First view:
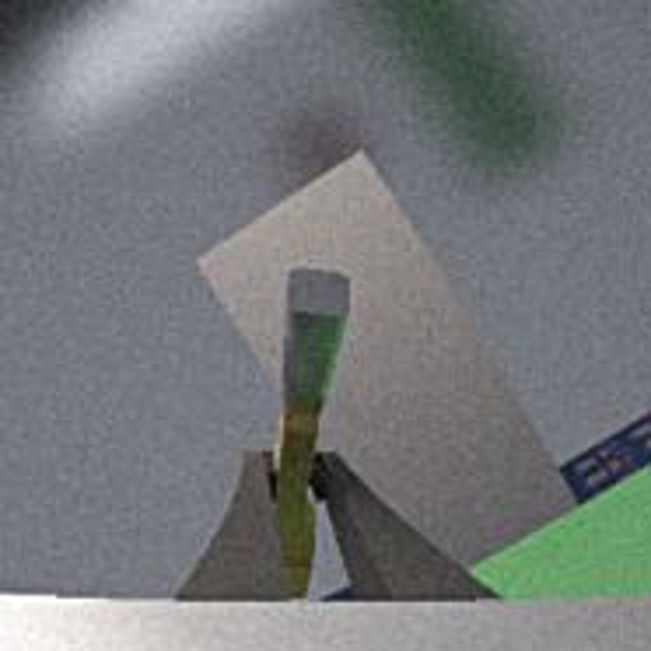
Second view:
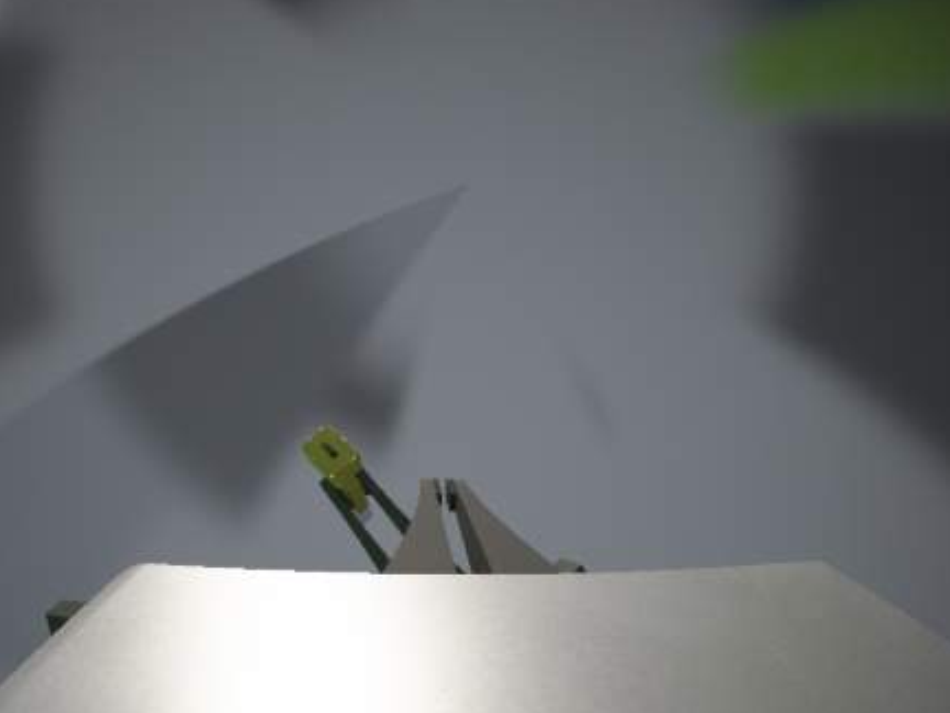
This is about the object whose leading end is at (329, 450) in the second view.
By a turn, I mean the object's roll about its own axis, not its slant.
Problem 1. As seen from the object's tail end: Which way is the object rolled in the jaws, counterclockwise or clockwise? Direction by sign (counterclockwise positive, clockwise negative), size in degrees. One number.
-6
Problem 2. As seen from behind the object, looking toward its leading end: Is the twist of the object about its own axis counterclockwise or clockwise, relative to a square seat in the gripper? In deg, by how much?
6° clockwise
